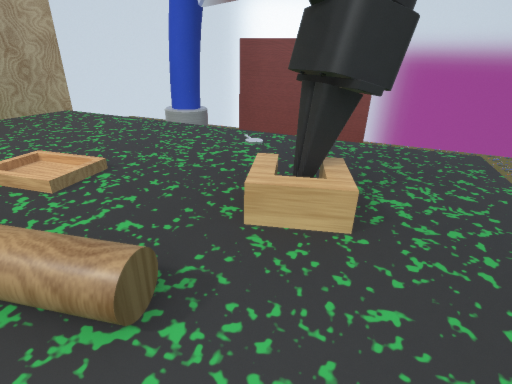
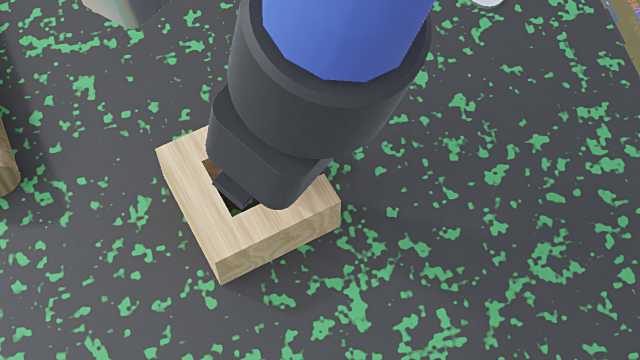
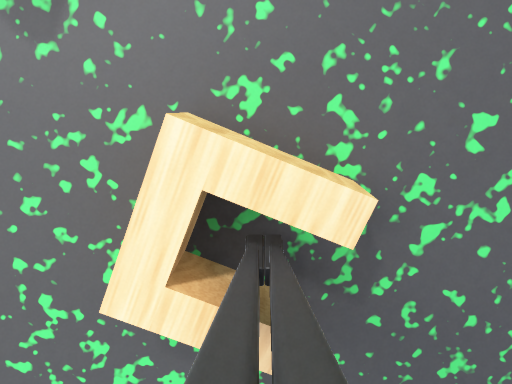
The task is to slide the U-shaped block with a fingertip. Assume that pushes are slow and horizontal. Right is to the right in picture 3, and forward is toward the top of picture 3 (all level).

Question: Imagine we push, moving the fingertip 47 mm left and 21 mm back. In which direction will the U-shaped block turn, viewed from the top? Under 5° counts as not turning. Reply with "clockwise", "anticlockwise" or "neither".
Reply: clockwise
